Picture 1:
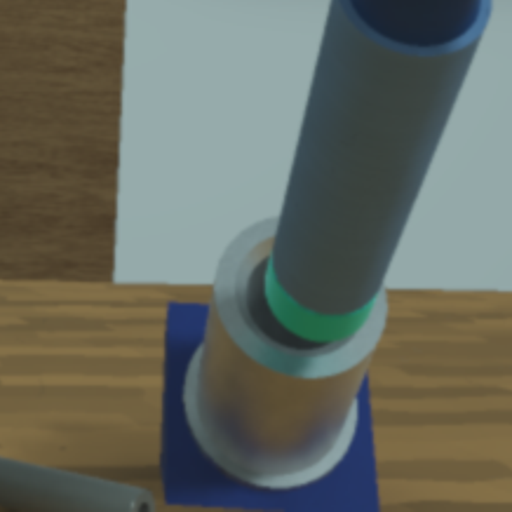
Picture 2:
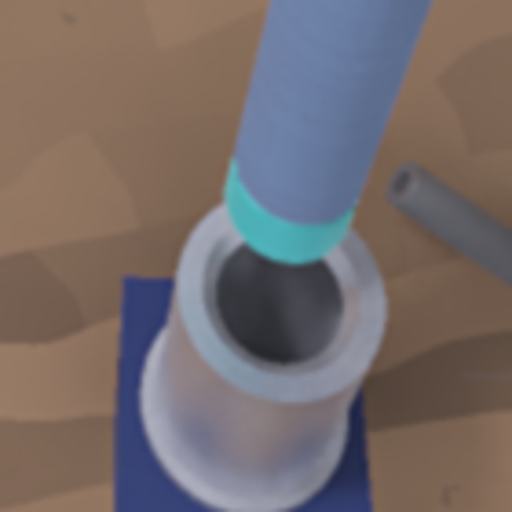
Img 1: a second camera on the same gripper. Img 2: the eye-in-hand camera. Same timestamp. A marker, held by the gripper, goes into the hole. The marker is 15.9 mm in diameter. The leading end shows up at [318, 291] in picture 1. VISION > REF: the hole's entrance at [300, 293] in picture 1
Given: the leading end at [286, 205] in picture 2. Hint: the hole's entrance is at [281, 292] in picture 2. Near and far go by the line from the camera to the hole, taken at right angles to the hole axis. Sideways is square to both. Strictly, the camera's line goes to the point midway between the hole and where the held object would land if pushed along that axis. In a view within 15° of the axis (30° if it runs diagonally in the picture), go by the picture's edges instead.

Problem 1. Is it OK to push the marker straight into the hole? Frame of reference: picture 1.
No. Swing the marker's rear end 3° farther from the camera, pivoting on its leading end. Move the marker 2.5 mm left and 5.4 mm farther from the camera. Then slide it straight in.
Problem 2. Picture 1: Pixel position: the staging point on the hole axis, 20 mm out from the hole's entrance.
[317, 231]
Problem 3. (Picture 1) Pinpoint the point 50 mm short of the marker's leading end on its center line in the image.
[372, 121]
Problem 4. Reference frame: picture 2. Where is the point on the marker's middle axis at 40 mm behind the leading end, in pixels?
[339, 30]
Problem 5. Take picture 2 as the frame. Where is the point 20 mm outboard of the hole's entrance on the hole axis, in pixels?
[302, 229]
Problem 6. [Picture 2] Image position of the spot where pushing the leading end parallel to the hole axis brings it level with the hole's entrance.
[273, 247]
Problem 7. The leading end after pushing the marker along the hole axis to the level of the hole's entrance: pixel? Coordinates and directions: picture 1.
[306, 329]
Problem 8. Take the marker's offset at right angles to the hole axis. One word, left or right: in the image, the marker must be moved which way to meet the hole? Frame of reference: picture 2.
right
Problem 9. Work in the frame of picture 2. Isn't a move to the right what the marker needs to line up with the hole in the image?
Yes
